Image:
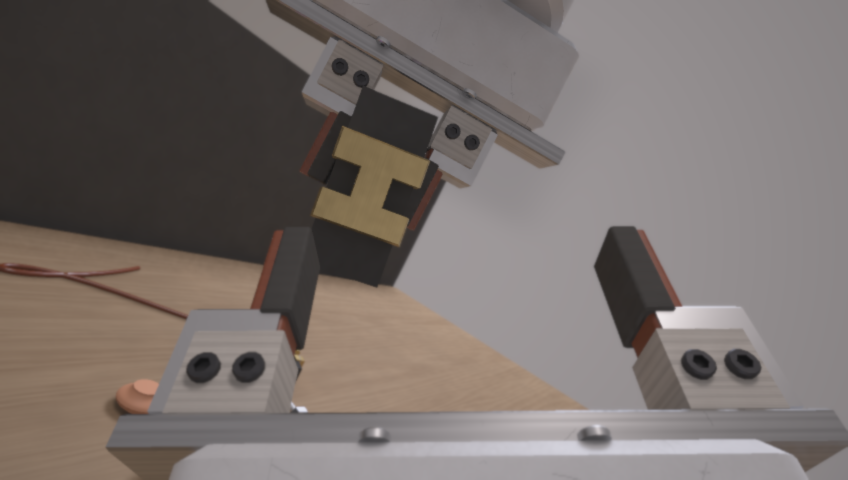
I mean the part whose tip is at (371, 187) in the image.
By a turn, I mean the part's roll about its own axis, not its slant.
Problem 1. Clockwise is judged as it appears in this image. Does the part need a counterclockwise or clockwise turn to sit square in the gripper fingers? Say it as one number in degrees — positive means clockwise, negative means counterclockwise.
8
